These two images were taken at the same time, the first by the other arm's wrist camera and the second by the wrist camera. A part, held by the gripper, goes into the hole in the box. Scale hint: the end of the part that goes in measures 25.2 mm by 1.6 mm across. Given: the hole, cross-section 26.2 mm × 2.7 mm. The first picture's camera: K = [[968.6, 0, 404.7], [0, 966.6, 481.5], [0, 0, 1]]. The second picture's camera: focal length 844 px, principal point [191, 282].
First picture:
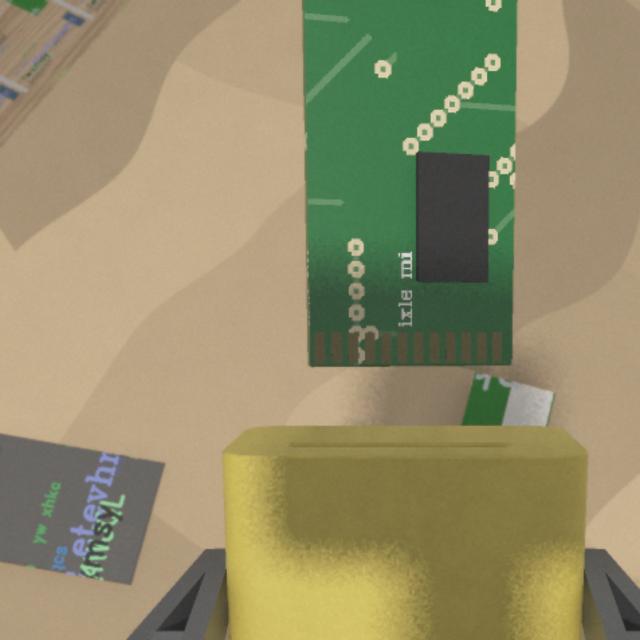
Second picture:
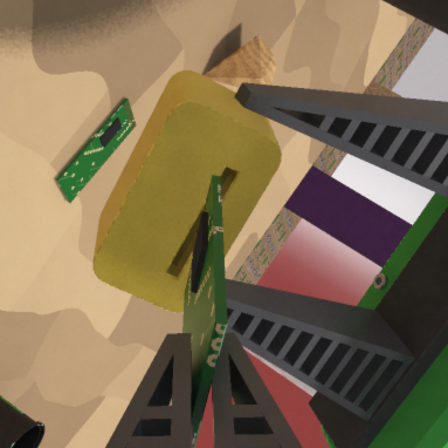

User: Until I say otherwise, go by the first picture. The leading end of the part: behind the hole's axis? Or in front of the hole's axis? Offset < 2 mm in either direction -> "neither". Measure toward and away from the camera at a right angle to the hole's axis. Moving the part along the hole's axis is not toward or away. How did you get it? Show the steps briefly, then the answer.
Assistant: The first picture: tip at [412, 366], hole at [400, 444]
The second picture: tip at [201, 236], hole at [201, 224]
Let g be the gap along the axis, d the offset away from the first picture's camera, and s the offset to the right in the first picture
s ≈ 1.5 mm
In the first picture it looks 9.5 mm out along the axis: 0.99 g + 0.16 d = 9.5
In the second picture it looks -0.1 mm across the axis (right is positive): -0.83 d + 0.56 s = -0.1
Solving: g = 9.4 mm, d = 1.1 mm
=> neither

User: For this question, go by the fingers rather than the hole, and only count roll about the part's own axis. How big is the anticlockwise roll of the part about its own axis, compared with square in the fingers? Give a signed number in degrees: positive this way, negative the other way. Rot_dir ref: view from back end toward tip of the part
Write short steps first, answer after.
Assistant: Across its tip, its midline runs from [309, 367] to [509, 365]
Square in the fingers, that would run from [316, 367] to [498, 364]
So it's rolled about 13° clockwise
=> -13

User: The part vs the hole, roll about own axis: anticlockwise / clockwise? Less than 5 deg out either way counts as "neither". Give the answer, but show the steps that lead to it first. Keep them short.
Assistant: Across its tip, its midline runs from [309, 367] to [509, 365]
Matched to the hole, that would run from [307, 366] to [516, 366]
So it's rolled about 16° anticlockwise
=> Anticlockwise

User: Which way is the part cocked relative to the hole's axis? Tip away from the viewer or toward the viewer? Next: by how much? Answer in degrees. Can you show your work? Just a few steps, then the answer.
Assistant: Tip at [412, 366]
30 mm back along its center line: [412, 106]
If it were straight, that would be at [412, 103]
The difference has a component of 2.6 px away from the viewer
At about 1.56 px/mm, that's 2.6 / 1.56 = 1.7 mm
Its back end leans asin(1.7 / 30) = 3° that way, so its tip points toward the viewer
=> Toward, 3 deg

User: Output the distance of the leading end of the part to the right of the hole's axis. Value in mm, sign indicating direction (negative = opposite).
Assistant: +1.5

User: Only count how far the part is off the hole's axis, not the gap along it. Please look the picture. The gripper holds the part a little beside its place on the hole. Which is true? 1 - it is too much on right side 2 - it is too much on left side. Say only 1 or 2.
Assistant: 1
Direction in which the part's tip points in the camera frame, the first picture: [0.00, 0.99, 0.15]
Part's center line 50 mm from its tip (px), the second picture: [200, 379]
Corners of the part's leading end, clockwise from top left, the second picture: [212, 174], [220, 176], [192, 293], [184, 292]
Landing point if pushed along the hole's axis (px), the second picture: [199, 216]
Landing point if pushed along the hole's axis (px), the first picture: [412, 443]
